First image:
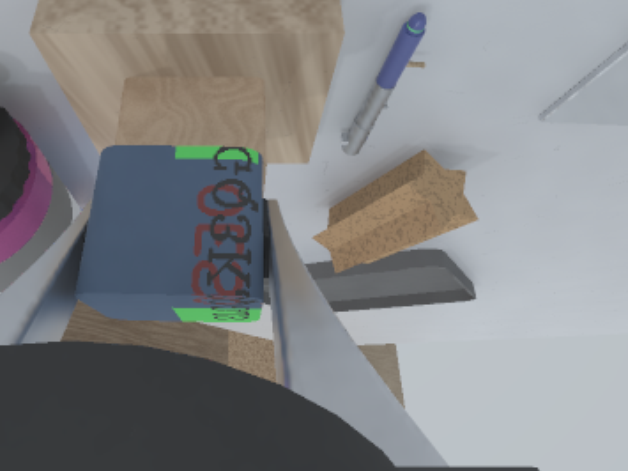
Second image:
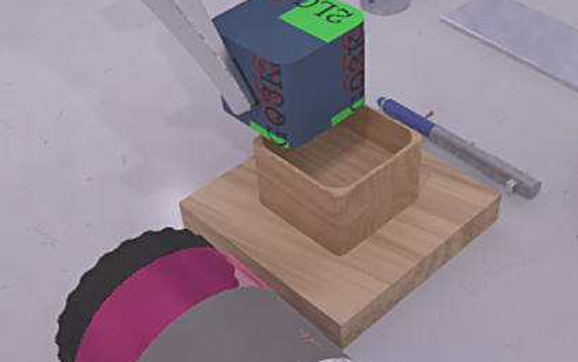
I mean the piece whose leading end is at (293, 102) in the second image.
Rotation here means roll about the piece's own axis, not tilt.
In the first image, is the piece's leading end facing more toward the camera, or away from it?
away
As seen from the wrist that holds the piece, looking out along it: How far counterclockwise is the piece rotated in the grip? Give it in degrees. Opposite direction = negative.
0
